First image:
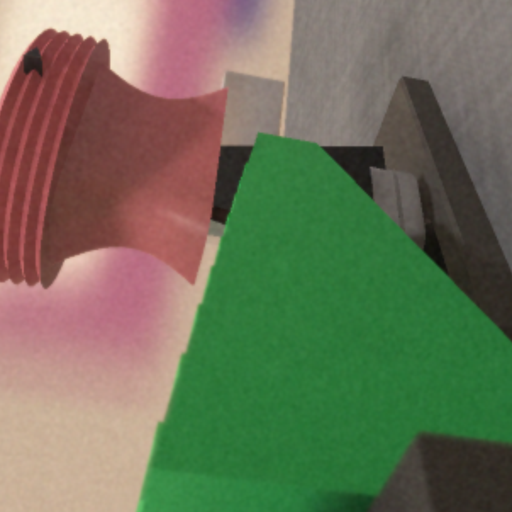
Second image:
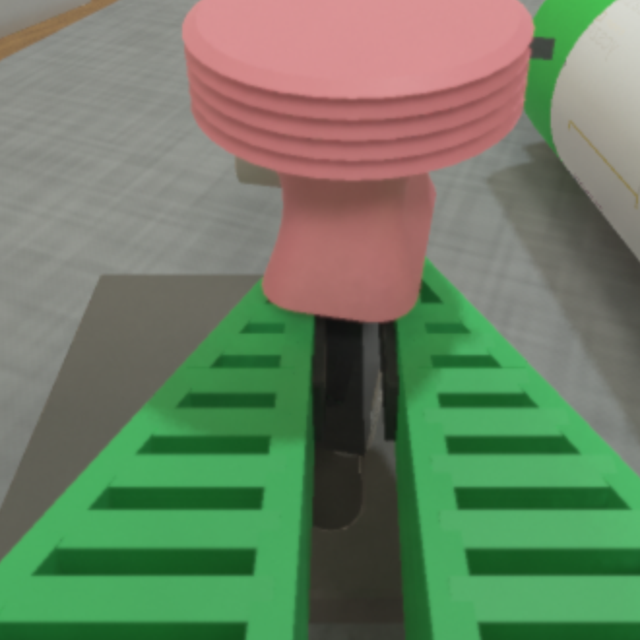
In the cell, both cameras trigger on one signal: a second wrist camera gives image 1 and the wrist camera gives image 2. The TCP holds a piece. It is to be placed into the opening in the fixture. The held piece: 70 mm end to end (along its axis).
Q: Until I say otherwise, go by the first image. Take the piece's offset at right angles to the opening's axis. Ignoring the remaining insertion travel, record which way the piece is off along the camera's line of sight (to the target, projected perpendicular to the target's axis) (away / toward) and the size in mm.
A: Away, 3.8 mm

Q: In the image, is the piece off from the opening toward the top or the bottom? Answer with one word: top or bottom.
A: top

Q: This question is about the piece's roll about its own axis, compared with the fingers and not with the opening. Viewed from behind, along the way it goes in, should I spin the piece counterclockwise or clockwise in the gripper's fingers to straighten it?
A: counterclockwise

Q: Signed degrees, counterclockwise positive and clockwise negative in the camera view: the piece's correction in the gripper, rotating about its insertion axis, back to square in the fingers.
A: 12°

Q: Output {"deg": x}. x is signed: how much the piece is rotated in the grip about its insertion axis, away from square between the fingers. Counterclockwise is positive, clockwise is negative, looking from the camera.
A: {"deg": -12}

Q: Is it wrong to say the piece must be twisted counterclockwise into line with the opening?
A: No
